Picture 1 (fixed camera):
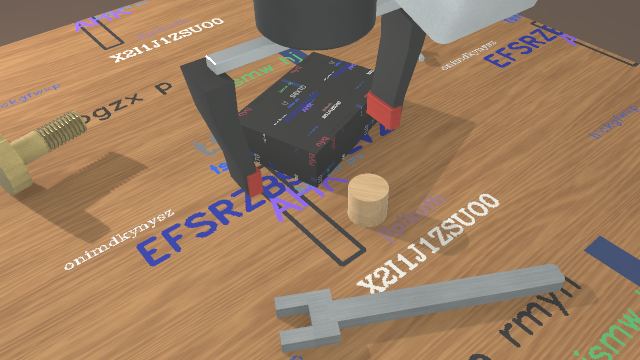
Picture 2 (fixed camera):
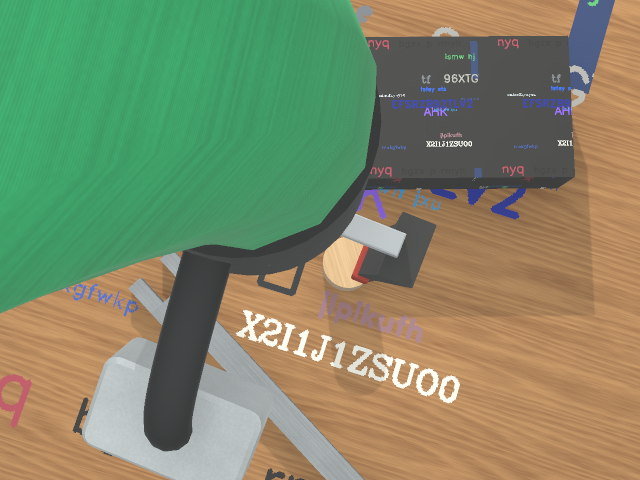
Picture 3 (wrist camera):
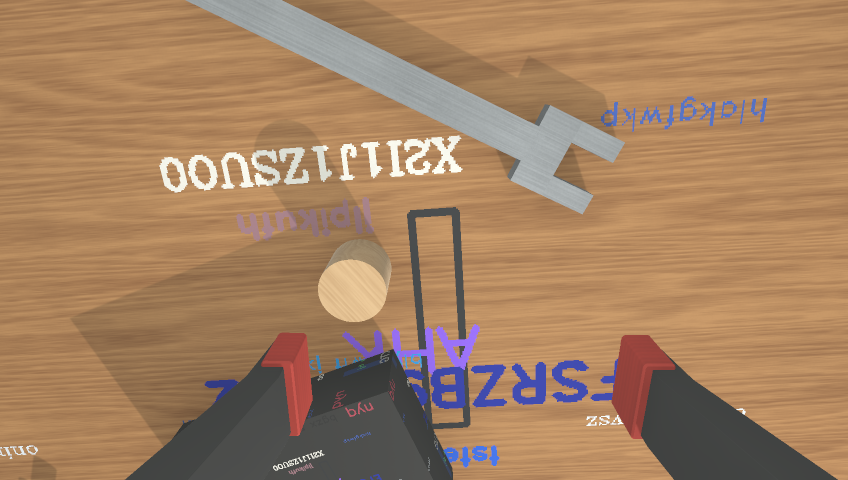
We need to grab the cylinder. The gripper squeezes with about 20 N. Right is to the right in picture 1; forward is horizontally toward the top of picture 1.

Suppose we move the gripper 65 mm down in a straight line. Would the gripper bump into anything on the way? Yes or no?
Yes
